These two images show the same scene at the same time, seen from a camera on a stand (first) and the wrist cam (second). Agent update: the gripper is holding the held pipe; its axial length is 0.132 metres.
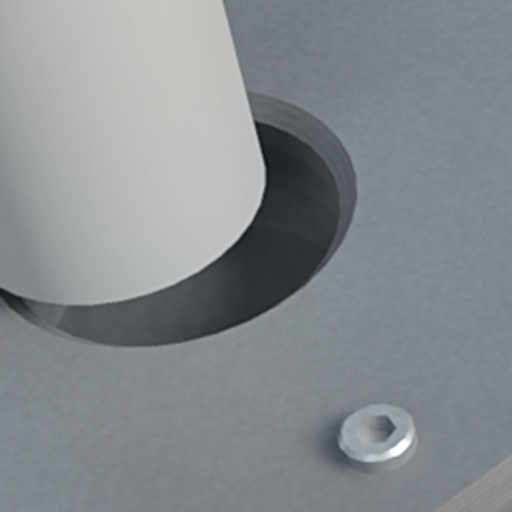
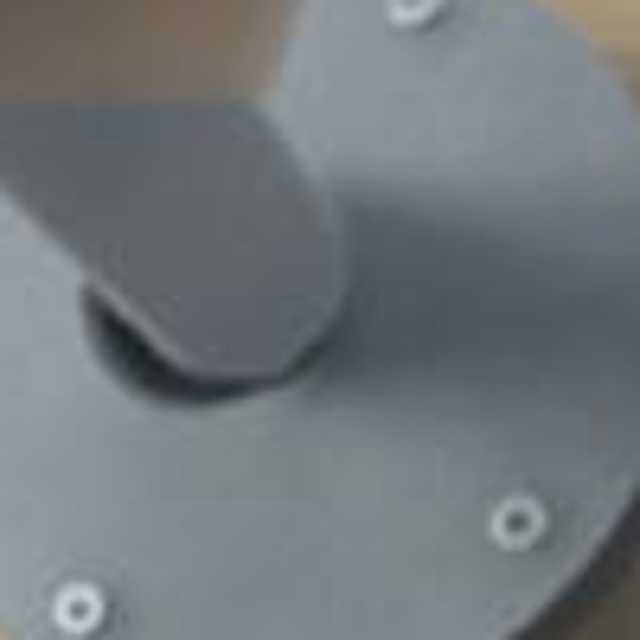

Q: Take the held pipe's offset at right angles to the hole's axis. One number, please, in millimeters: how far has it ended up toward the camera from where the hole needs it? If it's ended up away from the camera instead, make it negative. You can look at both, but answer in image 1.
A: -1.4 mm
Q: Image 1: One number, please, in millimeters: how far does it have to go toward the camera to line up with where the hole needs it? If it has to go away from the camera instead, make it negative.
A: +1.4 mm
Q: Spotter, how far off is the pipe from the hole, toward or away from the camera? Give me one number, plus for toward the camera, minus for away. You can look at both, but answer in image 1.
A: -1.4 mm
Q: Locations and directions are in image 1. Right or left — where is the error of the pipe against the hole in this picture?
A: Left
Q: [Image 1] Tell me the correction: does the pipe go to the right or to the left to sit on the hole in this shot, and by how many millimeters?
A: To the right, 3.9 millimeters
